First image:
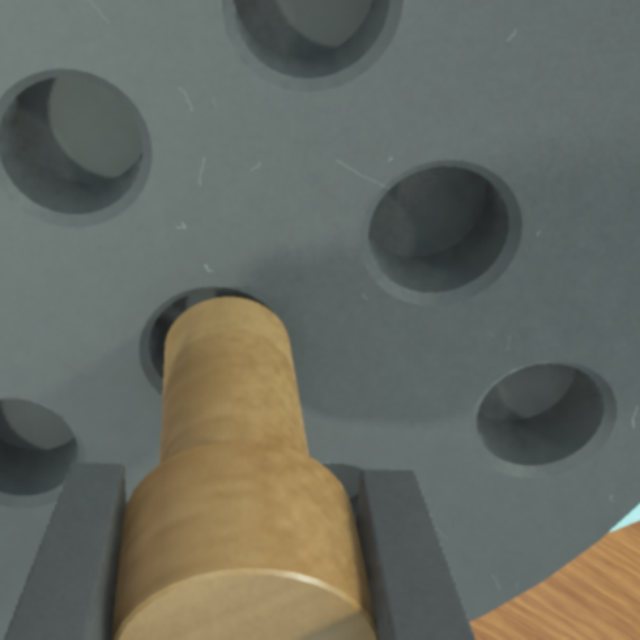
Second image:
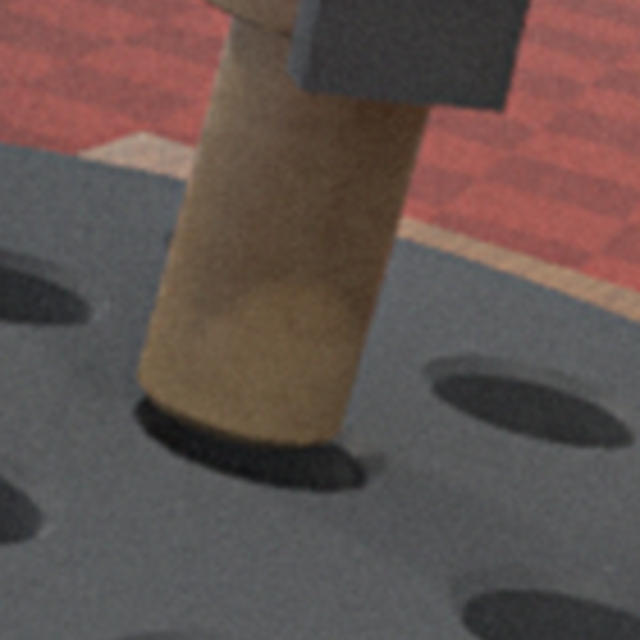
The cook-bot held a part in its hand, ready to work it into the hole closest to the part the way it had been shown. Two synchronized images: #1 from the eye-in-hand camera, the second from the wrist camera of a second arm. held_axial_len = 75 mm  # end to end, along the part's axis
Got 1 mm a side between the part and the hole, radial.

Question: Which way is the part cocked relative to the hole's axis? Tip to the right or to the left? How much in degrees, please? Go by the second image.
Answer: 2° left

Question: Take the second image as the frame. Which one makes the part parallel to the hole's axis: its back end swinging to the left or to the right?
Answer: Left

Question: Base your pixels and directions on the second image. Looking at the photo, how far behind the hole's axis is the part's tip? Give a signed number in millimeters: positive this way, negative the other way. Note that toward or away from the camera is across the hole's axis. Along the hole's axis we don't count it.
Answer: 1.9

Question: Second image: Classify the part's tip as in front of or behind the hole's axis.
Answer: Behind

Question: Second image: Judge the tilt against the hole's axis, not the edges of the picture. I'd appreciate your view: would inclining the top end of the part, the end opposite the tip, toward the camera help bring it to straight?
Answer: Yes
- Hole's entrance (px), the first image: (213, 352)
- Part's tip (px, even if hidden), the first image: (227, 345)
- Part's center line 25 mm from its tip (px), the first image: (231, 423)
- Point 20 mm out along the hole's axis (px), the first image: (212, 408)
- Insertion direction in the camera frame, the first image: [0.01, -0.43, 0.90]
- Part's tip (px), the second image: (235, 412)
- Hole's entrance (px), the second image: (260, 437)
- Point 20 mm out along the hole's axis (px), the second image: (295, 286)
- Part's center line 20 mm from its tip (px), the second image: (277, 261)
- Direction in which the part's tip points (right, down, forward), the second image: [-0.23, 0.95, 0.22]
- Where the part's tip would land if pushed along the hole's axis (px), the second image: (232, 425)
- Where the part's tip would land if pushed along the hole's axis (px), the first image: (227, 341)
